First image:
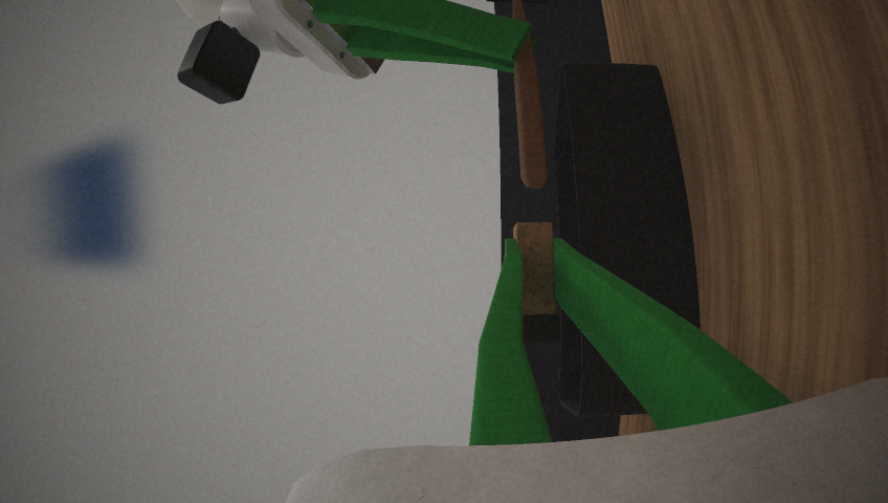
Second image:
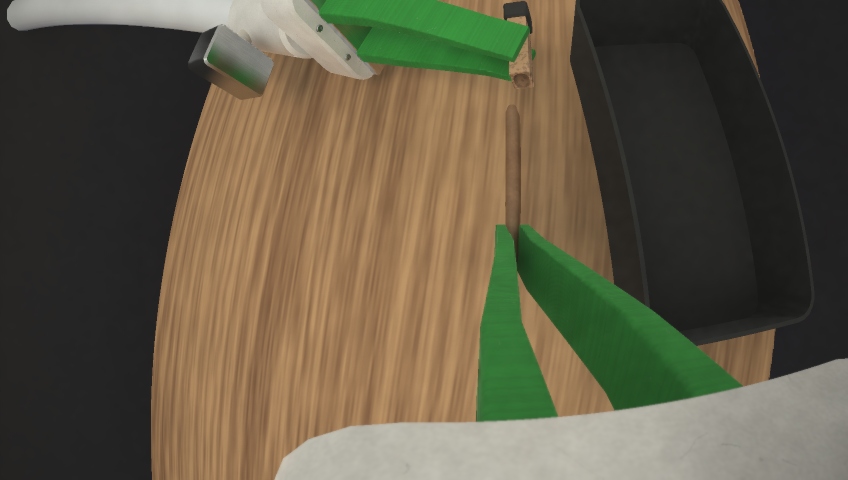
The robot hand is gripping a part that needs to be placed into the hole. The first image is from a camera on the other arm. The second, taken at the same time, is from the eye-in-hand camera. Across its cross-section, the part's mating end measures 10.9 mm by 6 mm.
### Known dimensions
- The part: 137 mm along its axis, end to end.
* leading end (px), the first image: (534, 187)
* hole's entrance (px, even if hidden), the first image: (532, 225)
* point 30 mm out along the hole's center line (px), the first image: (528, 155)
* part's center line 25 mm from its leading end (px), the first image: (530, 130)
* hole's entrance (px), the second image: (521, 80)
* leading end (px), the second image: (512, 107)
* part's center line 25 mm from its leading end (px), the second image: (513, 155)
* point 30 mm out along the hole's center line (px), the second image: (523, 135)
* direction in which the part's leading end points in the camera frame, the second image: [0.07, -0.98, 0.19]
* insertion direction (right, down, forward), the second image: [0.07, -0.98, 0.19]
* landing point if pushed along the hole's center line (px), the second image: (511, 82)
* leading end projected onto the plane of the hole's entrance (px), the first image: (536, 222)

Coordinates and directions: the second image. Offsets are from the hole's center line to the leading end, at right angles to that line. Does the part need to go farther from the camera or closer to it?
Closer to the camera, by 1.7 mm.

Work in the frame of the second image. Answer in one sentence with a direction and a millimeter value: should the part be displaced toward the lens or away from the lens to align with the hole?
It should be displaced 1.7 mm toward the lens.

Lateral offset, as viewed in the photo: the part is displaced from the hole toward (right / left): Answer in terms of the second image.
Left

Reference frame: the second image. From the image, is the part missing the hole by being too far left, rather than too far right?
Yes

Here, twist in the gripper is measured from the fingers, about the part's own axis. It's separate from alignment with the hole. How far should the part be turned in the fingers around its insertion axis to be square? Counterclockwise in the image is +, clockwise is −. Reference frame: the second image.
-20°

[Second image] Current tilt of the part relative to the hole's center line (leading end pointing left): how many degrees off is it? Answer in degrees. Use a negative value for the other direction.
0
